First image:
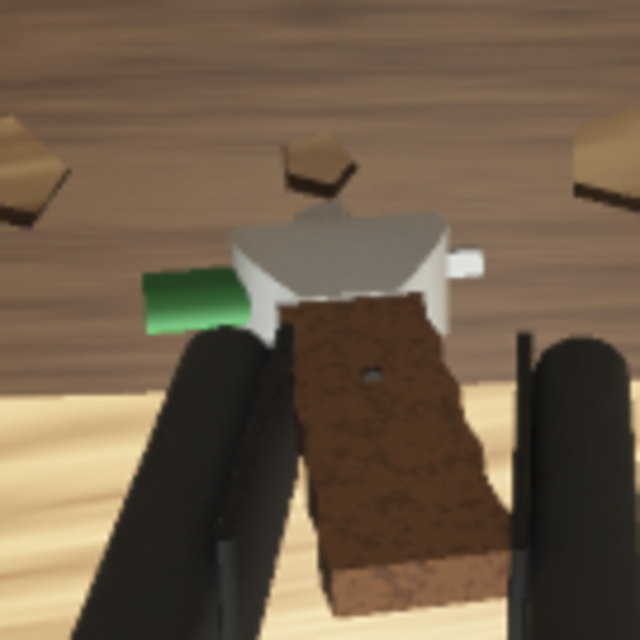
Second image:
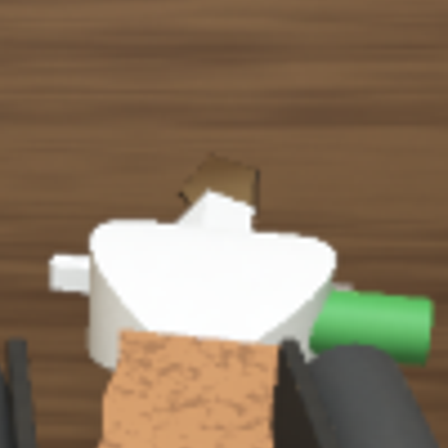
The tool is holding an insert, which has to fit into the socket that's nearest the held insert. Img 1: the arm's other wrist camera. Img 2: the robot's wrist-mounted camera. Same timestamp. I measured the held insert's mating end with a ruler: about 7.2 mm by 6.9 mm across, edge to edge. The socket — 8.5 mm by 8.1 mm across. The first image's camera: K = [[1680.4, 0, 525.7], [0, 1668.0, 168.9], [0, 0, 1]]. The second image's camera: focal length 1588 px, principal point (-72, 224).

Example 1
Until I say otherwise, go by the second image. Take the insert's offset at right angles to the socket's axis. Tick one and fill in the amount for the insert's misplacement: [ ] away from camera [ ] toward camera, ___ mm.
Toward camera, 1.6 mm
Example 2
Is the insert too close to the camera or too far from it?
Too close
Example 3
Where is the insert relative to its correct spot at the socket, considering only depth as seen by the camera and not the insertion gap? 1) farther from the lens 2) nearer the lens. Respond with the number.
2
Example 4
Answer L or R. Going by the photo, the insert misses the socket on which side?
L
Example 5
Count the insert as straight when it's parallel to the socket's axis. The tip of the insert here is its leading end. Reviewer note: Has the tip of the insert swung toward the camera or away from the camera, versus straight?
The tip has swung 6.3° toward the camera.
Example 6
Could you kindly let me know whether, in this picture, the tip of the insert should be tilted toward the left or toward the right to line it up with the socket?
The tip should be tilted toward the left.
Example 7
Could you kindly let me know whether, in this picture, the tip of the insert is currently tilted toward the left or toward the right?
The tip is tilted toward the right.
